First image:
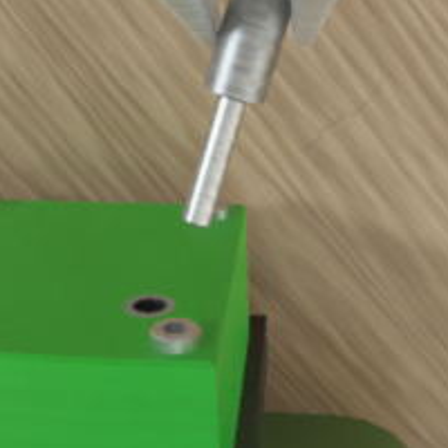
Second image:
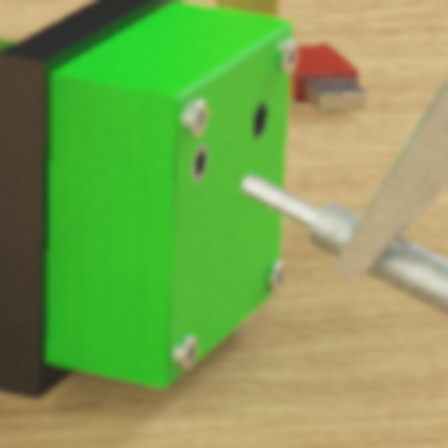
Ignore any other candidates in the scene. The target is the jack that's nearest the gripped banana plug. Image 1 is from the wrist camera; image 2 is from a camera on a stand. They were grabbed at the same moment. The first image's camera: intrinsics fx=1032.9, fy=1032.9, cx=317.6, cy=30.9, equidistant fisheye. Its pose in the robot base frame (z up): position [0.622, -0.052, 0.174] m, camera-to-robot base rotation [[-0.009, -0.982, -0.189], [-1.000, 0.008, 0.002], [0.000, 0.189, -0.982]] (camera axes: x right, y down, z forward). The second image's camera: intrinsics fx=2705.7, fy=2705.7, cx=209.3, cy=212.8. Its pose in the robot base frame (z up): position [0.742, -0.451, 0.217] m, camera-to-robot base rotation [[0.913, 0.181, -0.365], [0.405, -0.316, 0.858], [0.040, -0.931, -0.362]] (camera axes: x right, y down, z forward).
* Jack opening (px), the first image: [149, 305]
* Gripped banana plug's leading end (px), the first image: [195, 224]
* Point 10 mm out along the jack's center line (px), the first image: [145, 238]
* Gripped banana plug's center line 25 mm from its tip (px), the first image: [249, 41]
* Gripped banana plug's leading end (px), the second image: [247, 184]
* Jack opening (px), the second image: [199, 163]
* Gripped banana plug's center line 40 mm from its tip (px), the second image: [423, 276]
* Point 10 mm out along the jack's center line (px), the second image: [250, 173]
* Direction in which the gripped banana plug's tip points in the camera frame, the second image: [-0.74, -0.39, 0.55]
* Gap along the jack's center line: 12 mm
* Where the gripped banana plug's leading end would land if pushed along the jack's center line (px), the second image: [184, 171]
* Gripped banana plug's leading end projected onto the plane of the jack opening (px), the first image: [199, 308]
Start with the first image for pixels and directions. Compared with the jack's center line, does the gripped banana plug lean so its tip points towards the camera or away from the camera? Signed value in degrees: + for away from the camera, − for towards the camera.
-6
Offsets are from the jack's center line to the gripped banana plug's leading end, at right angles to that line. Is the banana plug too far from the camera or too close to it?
Too close to the camera, by 2 mm.
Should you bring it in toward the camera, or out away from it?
Out away from it
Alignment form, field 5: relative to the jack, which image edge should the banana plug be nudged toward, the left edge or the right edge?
Left edge
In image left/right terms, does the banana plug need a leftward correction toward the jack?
Yes
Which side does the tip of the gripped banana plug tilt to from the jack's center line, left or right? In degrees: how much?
Left, 18 degrees
